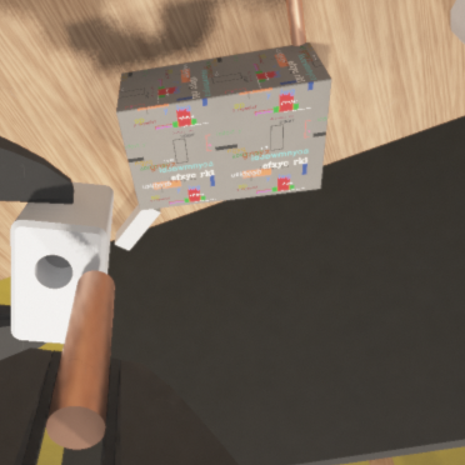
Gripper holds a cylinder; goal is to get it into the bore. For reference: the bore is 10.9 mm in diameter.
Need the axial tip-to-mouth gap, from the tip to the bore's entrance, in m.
0.0038 m
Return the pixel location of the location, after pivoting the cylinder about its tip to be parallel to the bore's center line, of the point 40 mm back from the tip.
[78, 386]
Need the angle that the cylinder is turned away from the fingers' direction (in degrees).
2 degrees
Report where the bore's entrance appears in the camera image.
[53, 272]
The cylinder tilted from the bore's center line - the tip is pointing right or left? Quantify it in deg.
Left, 1 degree
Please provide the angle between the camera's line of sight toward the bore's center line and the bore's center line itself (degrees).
29 degrees
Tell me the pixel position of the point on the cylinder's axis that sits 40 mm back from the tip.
[81, 392]
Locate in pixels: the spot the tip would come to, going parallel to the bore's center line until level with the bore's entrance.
[96, 280]
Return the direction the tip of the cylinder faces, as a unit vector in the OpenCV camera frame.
[-0.03, -0.42, 0.91]
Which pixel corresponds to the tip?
[95, 287]
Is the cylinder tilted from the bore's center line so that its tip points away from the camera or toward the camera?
Toward
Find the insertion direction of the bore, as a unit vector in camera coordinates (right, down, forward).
[-0.02, -0.39, 0.92]
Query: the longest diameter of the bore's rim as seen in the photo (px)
39 px
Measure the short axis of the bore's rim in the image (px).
34 px
